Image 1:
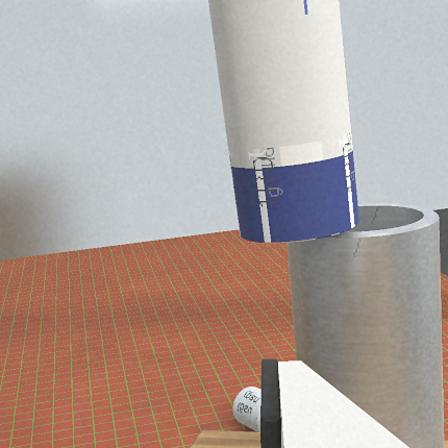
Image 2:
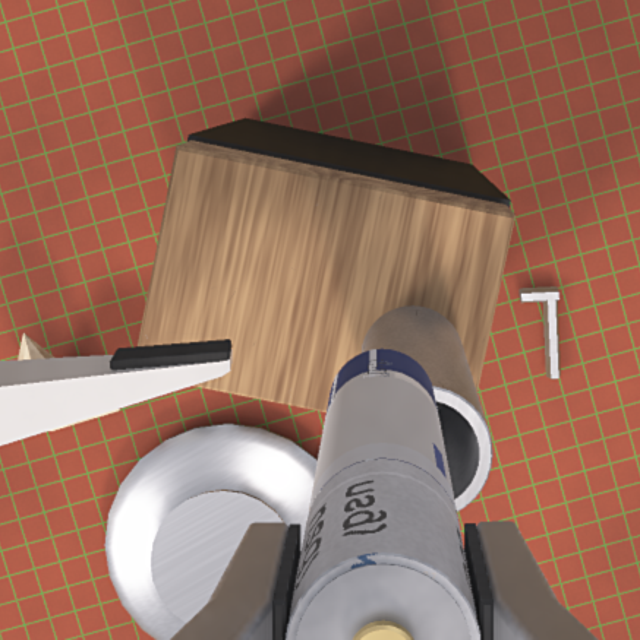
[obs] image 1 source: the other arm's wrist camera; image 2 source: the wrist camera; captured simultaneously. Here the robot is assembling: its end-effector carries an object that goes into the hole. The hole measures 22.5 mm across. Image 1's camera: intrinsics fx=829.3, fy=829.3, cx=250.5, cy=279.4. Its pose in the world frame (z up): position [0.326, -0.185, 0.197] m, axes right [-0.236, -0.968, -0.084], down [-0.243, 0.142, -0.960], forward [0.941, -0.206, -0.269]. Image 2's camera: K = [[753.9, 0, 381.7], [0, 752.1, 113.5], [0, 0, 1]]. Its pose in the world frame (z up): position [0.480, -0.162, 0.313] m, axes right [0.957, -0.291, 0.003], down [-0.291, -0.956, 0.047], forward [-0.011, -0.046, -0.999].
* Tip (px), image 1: (299, 229)
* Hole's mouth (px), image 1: (361, 217)
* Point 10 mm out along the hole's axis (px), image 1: (358, 163)
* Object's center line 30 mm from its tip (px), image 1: (279, 52)
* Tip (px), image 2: (382, 400)
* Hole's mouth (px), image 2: (423, 454)
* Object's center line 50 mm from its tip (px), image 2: (382, 544)
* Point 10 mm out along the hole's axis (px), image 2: (426, 481)
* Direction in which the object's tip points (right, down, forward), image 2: [0.00, 0.00, 1.00]
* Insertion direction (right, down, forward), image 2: [0.00, -0.05, 1.00]
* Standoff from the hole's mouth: 1 mm
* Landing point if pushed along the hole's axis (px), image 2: (382, 399)
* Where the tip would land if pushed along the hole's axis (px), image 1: (299, 232)

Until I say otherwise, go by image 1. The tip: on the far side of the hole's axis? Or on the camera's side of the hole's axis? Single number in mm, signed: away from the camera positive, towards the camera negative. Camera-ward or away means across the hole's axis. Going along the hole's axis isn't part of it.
-9

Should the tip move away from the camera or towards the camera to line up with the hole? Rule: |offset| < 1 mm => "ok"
Away

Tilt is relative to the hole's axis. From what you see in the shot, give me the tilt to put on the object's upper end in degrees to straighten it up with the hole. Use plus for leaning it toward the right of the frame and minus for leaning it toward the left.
3°
